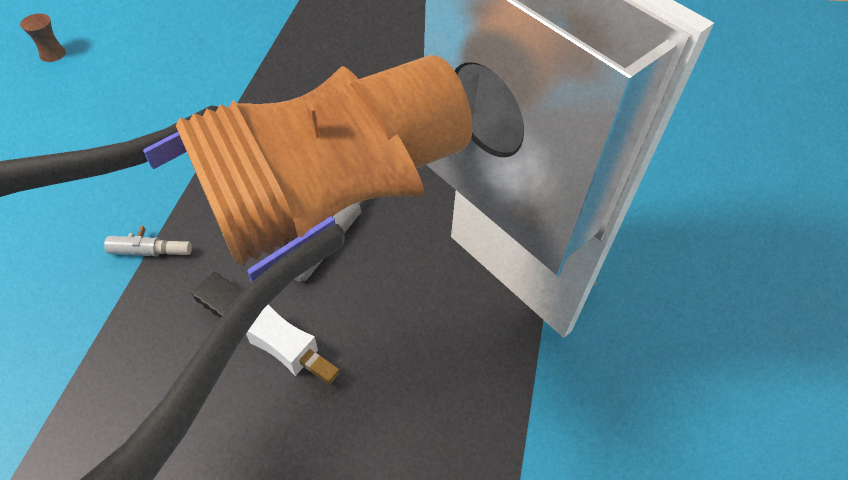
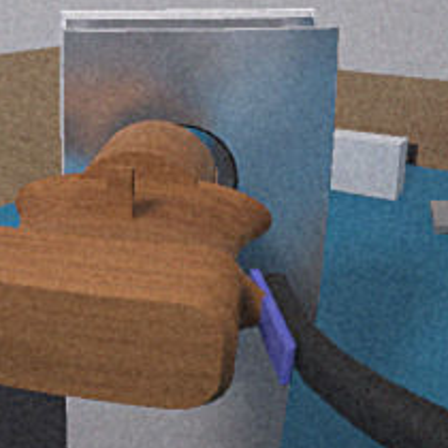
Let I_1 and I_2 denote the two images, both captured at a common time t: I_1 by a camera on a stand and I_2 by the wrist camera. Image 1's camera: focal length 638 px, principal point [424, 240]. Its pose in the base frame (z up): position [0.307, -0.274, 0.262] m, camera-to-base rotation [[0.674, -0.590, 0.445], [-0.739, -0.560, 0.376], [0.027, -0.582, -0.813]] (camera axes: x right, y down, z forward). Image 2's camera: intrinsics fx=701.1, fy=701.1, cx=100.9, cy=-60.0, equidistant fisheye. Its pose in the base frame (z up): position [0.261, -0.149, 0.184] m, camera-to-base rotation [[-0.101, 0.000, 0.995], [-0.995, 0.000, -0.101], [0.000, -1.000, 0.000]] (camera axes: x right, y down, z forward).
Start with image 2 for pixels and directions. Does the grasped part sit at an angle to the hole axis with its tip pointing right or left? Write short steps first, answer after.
Tip at [156, 177]
50 mm back along its center line: [113, 266]
If it were straight, that would be at [177, 264]
The difference has a component of 62.6 px left
At about 5.44 px/mm, that's 62.6 / 5.44 = 11.5 mm
Its tail end leans asin(11.5 / 50) = 13° that way, so its tip points right
=> right
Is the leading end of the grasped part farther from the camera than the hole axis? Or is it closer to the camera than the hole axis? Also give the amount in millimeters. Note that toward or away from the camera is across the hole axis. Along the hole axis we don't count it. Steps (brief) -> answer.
Image 2: tip at [156, 177], hole at [176, 183]
Image 1: tip at [448, 102], hole at [485, 111]
Let g be the gap along the axis, d the offset away from image 2's camera, and s the offset to the right in image 2
s ≈ -4.6 mm
In image 2 it looks -3.0 mm out along the axis: 0.36 g + 0.93 d + 0.03 s = -3.0
In image 1 it looks 8.4 mm out along the axis: 0.82 g + 0.37 d - 0.44 s = 8.4
Solving: g = 11.1 mm, d = -7.4 mm
=> closer, 7.4 mm
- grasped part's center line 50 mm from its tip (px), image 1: [299, 157]
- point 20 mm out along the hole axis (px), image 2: [185, 211]
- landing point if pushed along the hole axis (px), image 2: [153, 163]
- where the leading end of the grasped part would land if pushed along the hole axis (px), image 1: [473, 87]
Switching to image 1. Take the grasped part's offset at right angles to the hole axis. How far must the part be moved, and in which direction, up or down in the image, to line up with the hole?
8.5 mm down
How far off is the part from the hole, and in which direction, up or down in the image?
8.5 mm up
